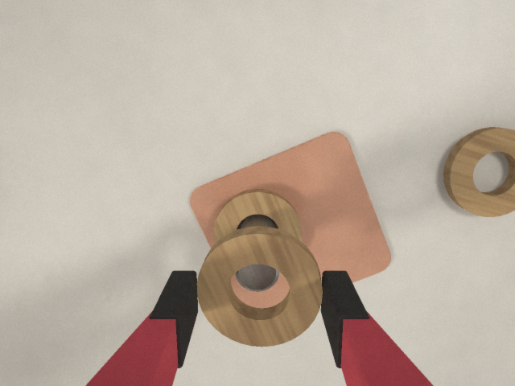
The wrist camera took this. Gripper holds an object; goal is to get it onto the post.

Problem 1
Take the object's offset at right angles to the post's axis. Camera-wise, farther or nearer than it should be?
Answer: Nearer
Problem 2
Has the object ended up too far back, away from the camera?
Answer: No
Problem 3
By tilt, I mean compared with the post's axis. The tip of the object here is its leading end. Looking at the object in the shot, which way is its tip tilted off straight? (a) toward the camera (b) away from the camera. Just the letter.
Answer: a
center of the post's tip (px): (257, 272)
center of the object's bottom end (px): (260, 281)
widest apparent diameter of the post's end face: 37 px
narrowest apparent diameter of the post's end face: 35 px
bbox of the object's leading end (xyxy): [201, 225, 320, 333]
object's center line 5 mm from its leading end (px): (259, 288)
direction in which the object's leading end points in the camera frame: [0.07, -0.28, 0.96]
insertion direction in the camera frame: [0.00, -0.23, 0.97]
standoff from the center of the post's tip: 11.4 mm
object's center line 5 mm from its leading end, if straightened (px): (260, 287)
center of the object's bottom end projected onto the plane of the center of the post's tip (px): (260, 270)
